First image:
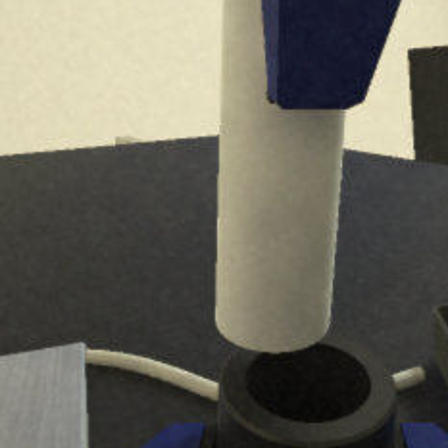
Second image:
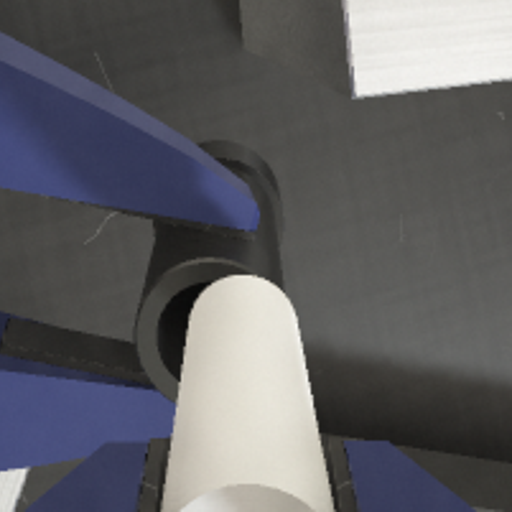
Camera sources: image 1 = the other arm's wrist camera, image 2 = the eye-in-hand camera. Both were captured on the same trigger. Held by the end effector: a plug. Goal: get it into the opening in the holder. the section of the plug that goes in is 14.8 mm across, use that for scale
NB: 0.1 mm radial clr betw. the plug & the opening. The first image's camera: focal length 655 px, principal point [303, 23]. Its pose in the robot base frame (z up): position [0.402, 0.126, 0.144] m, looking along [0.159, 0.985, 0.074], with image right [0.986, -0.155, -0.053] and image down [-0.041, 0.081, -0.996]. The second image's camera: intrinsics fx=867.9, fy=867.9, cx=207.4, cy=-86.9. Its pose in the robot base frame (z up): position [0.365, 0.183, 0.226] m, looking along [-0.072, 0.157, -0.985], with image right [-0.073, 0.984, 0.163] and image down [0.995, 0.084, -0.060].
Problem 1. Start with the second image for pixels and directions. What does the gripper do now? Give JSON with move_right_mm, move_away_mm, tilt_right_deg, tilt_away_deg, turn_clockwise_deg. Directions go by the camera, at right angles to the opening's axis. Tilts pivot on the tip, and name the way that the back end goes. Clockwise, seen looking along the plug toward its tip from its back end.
{"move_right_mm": -4.1, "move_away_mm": 3.8, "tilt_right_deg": 0, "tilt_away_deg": 0, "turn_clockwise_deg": 0}
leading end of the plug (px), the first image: [272, 318]
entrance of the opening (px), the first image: [308, 378]
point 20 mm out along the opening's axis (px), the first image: [317, 217]
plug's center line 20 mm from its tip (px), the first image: [280, 161]
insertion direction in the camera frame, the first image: [-0.05, 0.99, 0.10]
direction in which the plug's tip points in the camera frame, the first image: [-0.05, 0.99, 0.10]
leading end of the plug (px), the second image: [243, 329]
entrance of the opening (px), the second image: [211, 337]
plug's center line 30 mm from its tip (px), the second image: [246, 481]
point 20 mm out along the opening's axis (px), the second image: [206, 424]
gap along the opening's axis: 5.5 mm
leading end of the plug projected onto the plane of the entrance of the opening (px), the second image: [242, 309]
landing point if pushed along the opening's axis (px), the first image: [270, 360]
